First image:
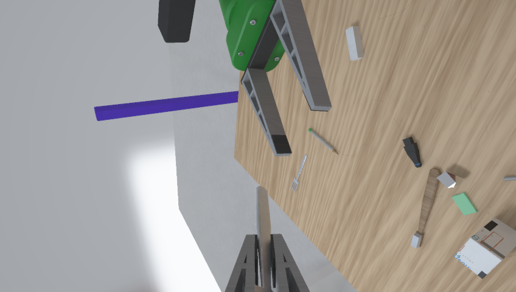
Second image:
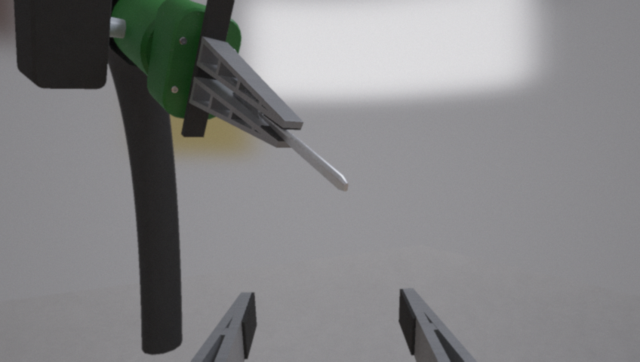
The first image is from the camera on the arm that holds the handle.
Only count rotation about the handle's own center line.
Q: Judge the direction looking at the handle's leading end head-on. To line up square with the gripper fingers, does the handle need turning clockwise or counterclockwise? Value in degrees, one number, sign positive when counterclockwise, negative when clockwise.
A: -27
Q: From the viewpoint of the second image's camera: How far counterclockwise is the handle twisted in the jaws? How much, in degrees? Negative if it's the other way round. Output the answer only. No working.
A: 27
